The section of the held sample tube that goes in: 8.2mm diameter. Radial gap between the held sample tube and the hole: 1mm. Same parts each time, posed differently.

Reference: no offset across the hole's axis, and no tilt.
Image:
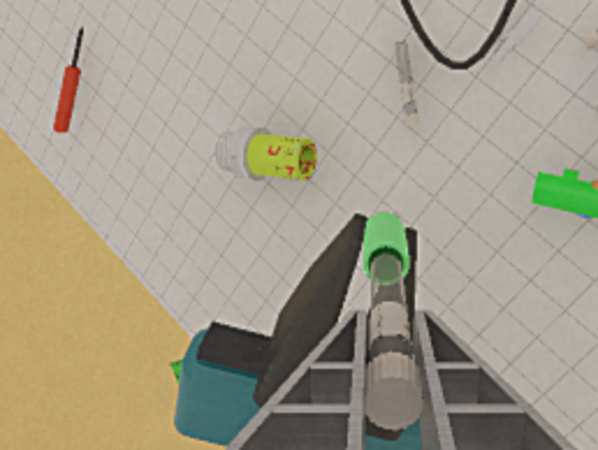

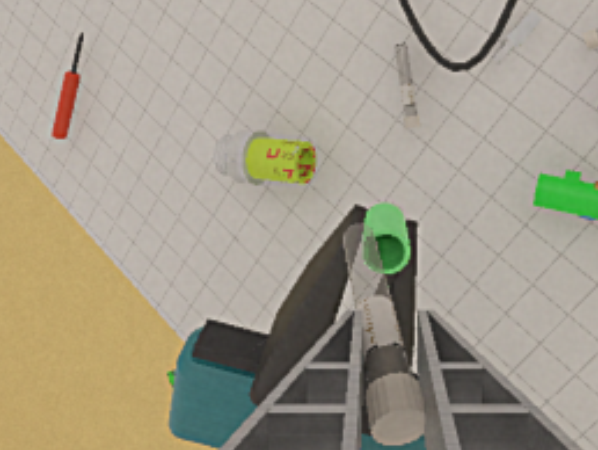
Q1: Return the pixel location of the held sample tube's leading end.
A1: (358, 235)

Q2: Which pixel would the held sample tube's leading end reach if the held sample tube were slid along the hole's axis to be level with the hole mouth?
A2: (358, 233)

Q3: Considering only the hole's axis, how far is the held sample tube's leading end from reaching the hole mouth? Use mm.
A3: 1 mm

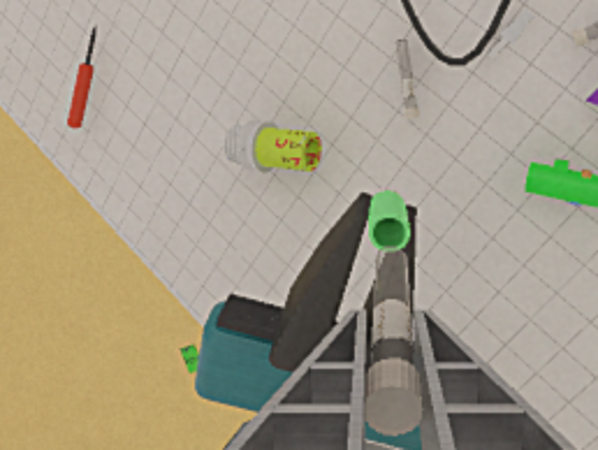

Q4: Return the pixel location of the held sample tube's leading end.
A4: (391, 257)

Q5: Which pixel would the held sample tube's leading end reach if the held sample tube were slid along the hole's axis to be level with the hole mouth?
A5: (389, 229)

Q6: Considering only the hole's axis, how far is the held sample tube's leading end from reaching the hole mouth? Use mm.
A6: 21 mm

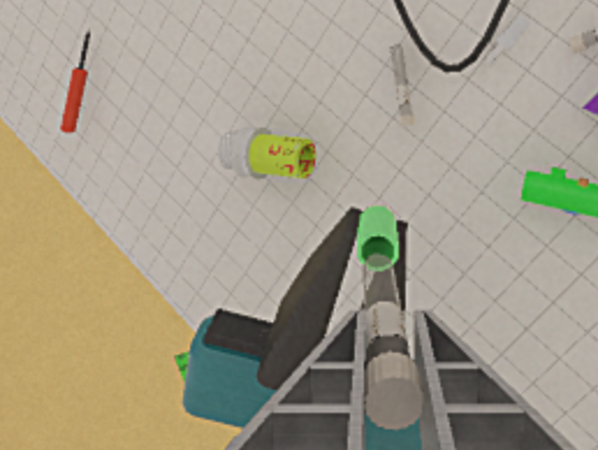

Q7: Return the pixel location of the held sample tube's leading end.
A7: (377, 267)

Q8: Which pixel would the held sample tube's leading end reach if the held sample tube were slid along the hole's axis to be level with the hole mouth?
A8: (377, 243)

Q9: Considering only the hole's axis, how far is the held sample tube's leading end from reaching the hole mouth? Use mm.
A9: 16 mm

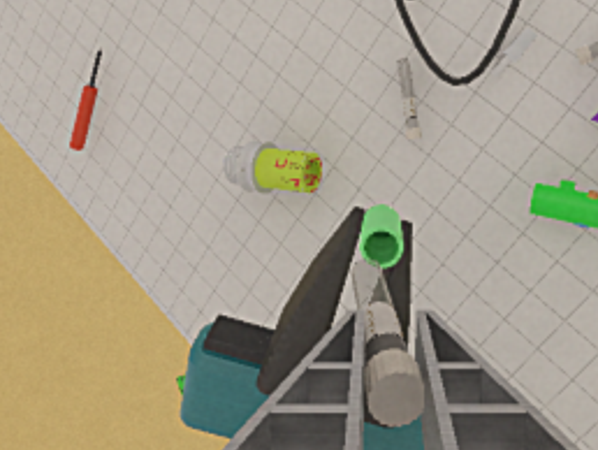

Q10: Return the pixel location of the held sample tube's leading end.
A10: (366, 271)

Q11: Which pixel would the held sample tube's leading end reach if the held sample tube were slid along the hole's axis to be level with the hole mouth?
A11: (367, 254)

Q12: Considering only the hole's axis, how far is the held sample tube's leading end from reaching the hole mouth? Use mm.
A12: 13 mm

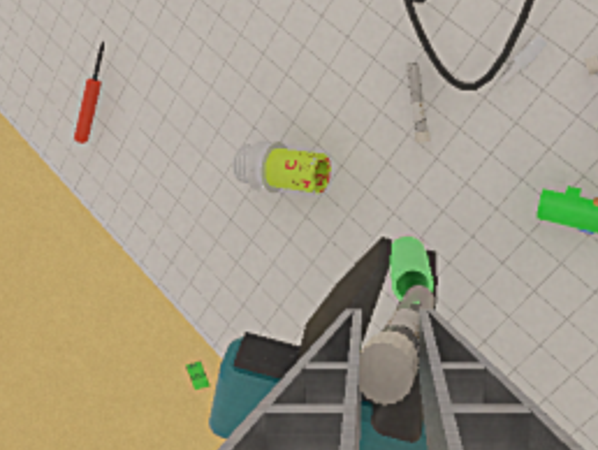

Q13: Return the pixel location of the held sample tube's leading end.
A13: (419, 300)

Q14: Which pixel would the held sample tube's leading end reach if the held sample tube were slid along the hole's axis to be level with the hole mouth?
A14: (414, 269)

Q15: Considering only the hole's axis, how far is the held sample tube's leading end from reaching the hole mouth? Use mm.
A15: 19 mm

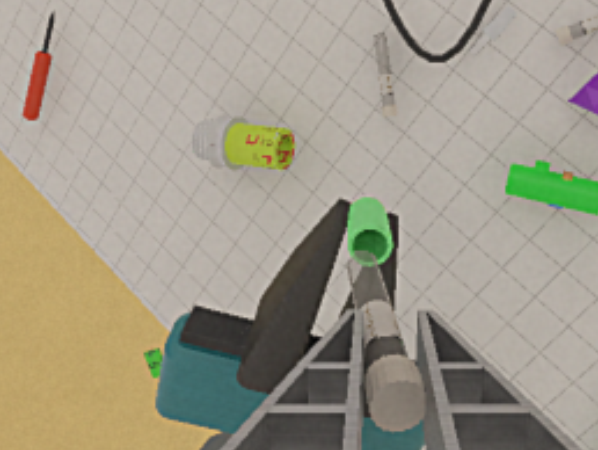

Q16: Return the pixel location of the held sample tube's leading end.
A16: (361, 263)

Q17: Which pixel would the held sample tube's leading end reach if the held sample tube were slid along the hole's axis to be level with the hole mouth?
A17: (360, 249)

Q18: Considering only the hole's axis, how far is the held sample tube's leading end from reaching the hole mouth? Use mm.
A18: 9 mm

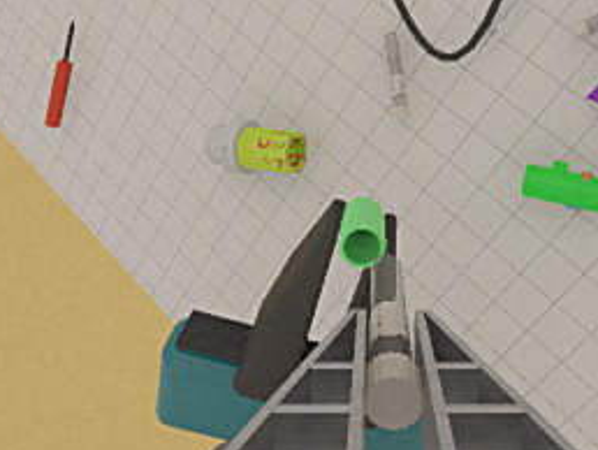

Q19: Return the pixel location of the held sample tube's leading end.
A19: (386, 266)

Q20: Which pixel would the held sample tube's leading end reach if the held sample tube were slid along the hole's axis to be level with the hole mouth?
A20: (386, 264)

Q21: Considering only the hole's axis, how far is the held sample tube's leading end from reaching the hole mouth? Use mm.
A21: 2 mm
